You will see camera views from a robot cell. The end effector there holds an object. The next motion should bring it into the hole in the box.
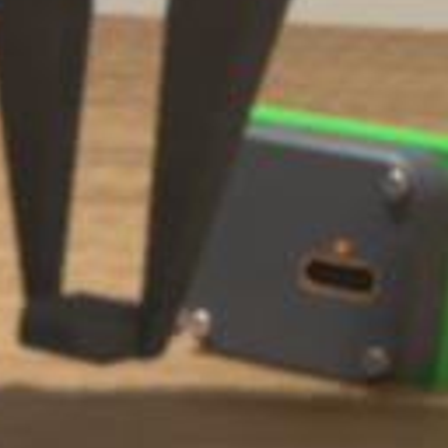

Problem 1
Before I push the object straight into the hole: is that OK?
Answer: Yes. It's lined up and straight, so slide it straight in.
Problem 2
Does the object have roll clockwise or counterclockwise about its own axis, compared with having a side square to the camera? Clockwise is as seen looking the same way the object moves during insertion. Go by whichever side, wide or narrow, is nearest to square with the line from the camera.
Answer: clockwise
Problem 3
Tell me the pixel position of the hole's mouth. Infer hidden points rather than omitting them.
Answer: (339, 276)
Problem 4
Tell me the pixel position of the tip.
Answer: (150, 315)
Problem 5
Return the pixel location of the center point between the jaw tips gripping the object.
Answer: (95, 347)
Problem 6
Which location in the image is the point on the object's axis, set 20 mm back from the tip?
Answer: (86, 329)
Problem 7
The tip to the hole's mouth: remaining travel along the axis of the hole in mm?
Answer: 65.7 mm
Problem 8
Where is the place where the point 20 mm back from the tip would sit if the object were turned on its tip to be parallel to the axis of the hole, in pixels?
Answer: (86, 329)
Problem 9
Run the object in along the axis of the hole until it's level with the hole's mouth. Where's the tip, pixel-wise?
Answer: (339, 276)
